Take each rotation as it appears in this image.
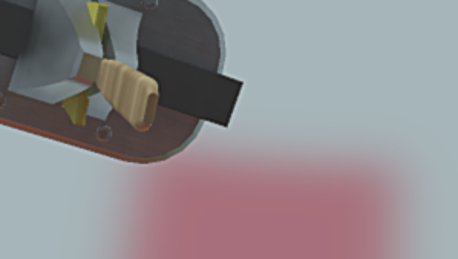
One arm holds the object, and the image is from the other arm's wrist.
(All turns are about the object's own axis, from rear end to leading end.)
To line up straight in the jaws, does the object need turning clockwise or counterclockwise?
clockwise
